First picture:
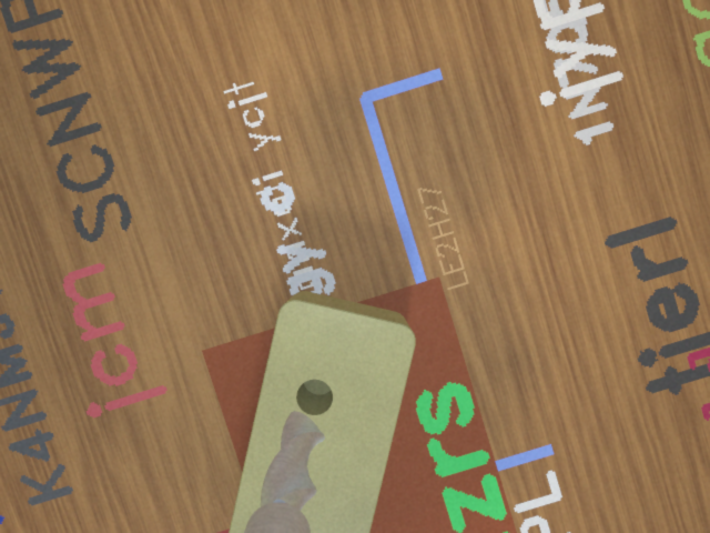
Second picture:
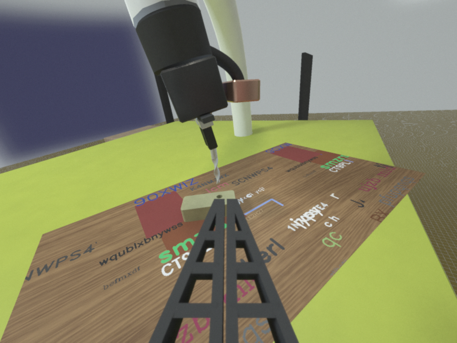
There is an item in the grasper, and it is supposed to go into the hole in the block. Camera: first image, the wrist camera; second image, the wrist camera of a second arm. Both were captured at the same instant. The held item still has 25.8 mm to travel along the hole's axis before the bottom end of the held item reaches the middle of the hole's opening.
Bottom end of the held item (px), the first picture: (305, 426)
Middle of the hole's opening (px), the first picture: (314, 397)
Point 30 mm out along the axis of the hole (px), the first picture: (303, 441)
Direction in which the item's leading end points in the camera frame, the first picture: [0.00, -0.06, 1.00]
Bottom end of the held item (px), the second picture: (218, 182)
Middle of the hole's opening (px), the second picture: (219, 196)
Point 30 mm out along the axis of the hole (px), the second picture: (216, 180)
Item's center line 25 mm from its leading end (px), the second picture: (216, 167)
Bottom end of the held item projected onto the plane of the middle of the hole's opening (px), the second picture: (220, 196)
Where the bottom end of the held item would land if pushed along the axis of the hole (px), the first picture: (314, 391)
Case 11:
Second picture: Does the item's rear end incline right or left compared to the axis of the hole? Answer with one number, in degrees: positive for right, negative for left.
0
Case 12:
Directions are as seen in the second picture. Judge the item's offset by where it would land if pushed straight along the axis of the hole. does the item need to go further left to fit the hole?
yes
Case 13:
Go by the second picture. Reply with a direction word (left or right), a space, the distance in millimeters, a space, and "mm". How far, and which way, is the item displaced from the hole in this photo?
right 2 mm
